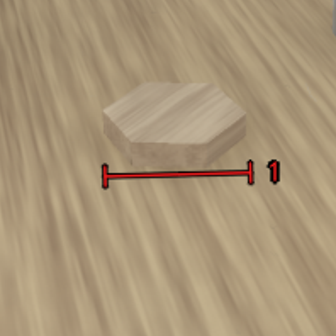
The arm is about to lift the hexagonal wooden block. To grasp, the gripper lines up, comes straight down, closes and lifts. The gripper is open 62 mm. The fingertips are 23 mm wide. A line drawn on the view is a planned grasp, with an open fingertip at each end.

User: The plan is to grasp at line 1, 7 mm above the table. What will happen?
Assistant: The fingers miss it, and close on air.
